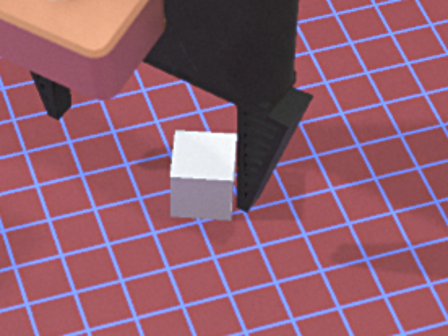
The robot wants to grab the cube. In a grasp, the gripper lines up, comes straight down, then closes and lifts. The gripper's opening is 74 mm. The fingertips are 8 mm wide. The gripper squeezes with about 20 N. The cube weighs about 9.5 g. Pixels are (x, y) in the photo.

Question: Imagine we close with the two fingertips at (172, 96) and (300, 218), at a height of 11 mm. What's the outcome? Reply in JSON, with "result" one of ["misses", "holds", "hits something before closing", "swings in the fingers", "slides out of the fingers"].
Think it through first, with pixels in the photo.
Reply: Way in: clear.
The fingers overlap it by 10 mm from their tips.
They meet a corner or a slope.
That's too steep for friction to hold.
Answer: {"result": "slides out of the fingers"}
